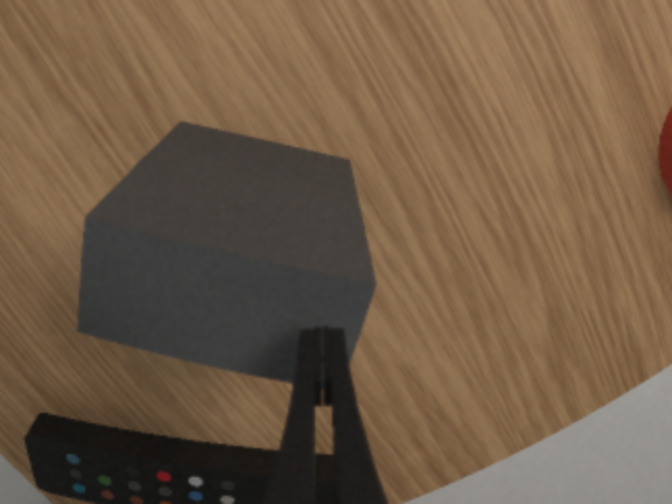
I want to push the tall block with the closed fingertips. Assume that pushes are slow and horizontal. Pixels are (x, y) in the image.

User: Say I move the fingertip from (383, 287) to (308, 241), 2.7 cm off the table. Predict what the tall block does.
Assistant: It slides along with almost no turn.
